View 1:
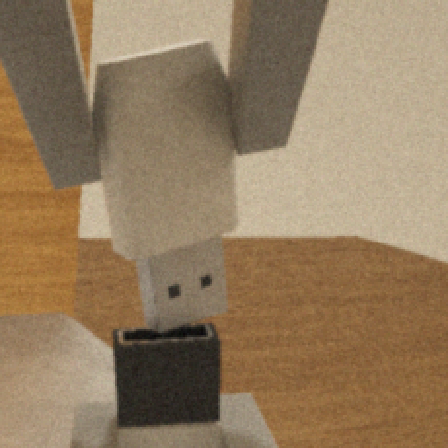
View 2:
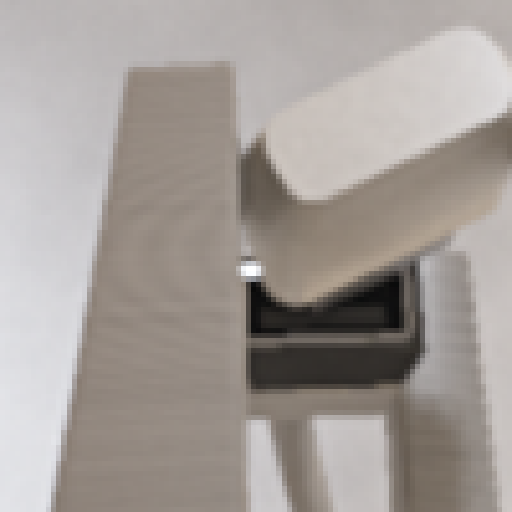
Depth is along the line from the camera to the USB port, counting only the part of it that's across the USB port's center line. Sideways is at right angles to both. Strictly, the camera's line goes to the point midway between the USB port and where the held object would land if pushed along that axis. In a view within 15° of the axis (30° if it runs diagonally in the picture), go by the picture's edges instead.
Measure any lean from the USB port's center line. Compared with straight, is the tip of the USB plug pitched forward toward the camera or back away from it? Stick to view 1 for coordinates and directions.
The tip is pitched back away from the camera.
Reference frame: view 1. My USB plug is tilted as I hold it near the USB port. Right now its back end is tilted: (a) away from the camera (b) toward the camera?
b
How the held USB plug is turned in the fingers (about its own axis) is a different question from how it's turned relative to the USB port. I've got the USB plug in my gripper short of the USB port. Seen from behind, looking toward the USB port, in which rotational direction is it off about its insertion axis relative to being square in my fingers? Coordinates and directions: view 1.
Counter-clockwise
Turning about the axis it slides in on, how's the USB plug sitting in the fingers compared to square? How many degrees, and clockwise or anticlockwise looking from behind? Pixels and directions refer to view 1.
23 degrees anticlockwise
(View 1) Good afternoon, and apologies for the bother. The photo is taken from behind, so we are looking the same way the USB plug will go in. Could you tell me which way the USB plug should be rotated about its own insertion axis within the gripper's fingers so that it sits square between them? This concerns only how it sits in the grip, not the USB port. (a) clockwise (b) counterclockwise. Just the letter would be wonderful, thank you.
a
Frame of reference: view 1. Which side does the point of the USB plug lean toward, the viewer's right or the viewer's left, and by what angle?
The viewer's right, 6°
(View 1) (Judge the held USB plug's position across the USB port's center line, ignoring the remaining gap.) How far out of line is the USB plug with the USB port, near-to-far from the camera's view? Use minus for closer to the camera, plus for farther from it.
+4.0 mm
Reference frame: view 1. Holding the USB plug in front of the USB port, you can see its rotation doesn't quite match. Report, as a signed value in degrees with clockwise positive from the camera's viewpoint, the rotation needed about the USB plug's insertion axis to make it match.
+23 degrees
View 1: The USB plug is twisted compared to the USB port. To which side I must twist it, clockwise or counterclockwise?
Clockwise
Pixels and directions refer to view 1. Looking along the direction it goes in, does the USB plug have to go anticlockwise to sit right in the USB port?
No
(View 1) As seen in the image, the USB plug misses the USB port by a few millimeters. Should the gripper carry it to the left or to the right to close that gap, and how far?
To the left, 3.4 mm
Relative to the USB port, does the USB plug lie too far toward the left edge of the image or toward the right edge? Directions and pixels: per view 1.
It lies too far toward the right edge.
